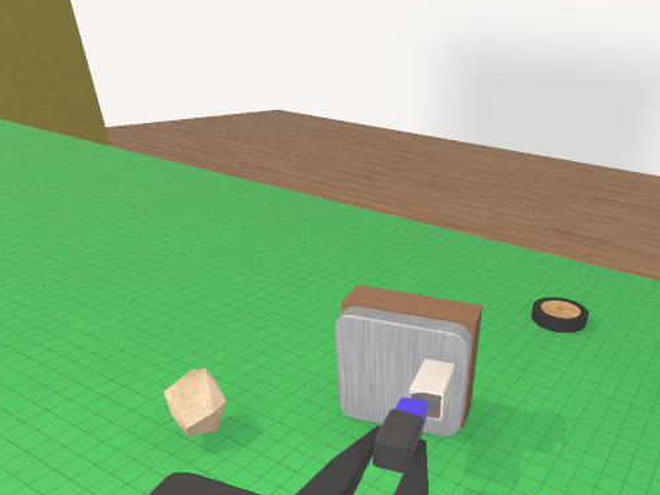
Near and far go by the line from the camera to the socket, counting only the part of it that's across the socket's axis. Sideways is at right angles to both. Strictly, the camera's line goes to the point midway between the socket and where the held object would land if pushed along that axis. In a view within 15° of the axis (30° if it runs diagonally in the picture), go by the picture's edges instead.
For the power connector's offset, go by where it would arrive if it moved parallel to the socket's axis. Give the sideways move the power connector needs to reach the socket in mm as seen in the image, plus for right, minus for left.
+4.9 mm

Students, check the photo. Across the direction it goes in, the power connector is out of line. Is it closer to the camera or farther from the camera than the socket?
Closer
